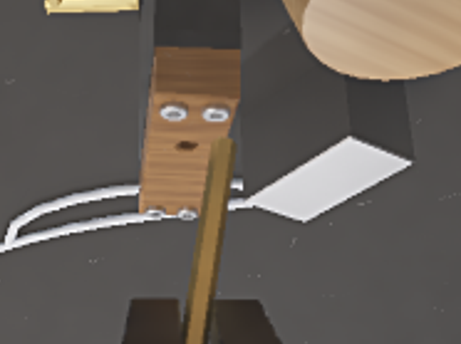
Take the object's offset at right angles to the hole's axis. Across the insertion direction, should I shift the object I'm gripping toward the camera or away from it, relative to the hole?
I should shift it away from the camera.
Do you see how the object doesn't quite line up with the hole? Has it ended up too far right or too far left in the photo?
It's ended up too far right.
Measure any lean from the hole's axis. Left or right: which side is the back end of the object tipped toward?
Left
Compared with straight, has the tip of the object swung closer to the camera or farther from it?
farther
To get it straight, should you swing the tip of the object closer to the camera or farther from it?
closer
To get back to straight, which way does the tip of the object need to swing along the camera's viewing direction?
Toward the camera
